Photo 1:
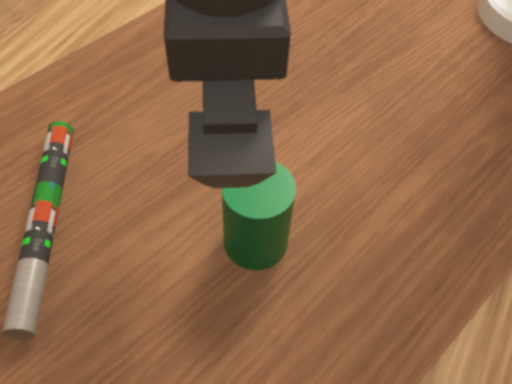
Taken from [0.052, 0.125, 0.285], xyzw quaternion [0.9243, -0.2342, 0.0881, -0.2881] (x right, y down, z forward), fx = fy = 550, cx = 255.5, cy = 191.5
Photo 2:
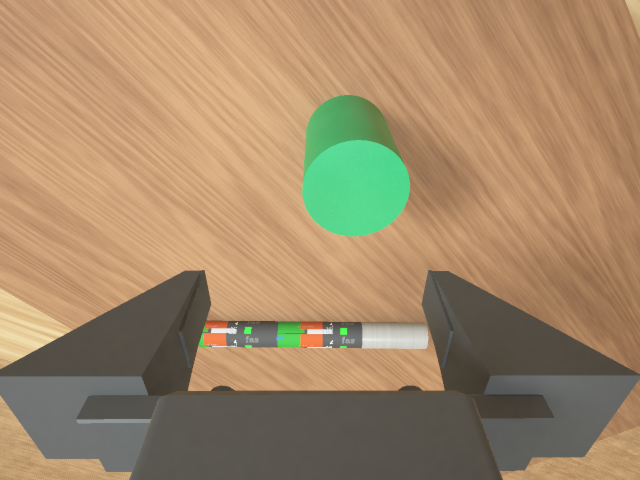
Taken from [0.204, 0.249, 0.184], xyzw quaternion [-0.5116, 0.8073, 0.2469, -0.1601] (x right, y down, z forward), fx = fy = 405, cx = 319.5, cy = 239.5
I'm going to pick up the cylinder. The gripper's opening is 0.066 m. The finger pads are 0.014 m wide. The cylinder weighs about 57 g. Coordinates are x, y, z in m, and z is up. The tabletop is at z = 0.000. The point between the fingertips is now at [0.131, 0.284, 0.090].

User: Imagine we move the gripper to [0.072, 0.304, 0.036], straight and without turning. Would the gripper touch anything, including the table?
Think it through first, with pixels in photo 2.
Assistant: Path of the gripper's tip: [316, 287] to [330, 309]
Height above the table: 0.090 m to 0.036 m
Nothing is in the way.
Answer: No.

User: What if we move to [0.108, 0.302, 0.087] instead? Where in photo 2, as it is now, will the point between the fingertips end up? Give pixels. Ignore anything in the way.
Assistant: [298, 341]

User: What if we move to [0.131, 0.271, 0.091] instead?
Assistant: [356, 274]

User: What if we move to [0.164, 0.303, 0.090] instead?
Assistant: [201, 227]

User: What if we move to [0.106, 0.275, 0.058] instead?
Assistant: [361, 269]

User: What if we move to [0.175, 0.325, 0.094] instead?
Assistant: [104, 232]

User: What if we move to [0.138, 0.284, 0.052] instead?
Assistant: [308, 207]

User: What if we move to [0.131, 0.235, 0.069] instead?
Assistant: [452, 194]

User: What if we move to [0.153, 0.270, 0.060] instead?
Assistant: [325, 168]
